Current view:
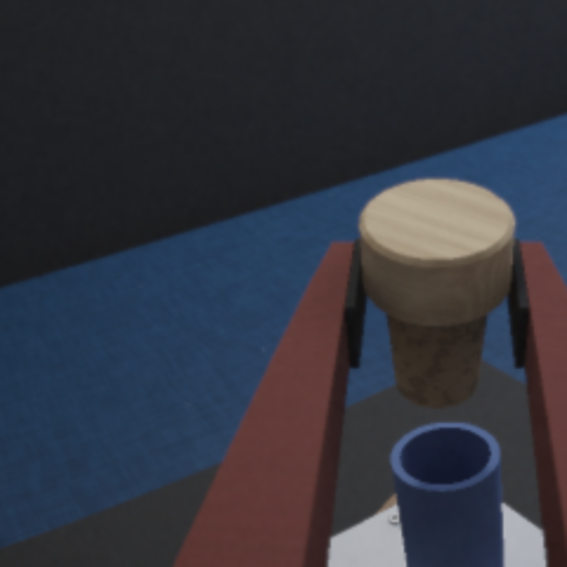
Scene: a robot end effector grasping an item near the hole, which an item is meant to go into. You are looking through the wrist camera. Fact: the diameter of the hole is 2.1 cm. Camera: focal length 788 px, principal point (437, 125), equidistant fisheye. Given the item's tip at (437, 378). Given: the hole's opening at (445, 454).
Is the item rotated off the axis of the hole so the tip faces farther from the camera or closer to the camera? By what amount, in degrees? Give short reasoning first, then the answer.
If it were straight, the item would be seen about 56° from end-on
It's seen about 45° from end-on
Its back end leans 56 - 45 = 11° closer to the camera, so its tip points farther from the camera
Final answer: farther, 11°
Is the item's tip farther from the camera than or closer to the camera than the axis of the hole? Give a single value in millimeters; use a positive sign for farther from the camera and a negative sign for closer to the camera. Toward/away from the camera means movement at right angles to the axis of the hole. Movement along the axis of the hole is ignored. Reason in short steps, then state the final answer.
Tip at (437, 378), hole at (445, 454)
Gap along the axis ≈ 20.9 mm
Pushed straight in, it lands at (444, 451)
Its miss has a component of 3.9 px farther from the camera
Scale that way ≈ 2.7 px/mm
Offset = 3.9 / 2.7 = 1.4 mm
Final answer: +1.4
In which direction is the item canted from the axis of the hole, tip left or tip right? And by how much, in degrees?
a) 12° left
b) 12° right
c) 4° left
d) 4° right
c
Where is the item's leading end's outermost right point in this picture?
(478, 376)
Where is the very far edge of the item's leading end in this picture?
(435, 350)
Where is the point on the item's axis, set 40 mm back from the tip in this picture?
(437, 227)
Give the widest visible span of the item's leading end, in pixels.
83 px
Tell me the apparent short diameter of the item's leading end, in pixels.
58 px
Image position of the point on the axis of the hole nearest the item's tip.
(438, 381)
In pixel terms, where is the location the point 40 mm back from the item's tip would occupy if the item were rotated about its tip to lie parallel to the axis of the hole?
(421, 210)
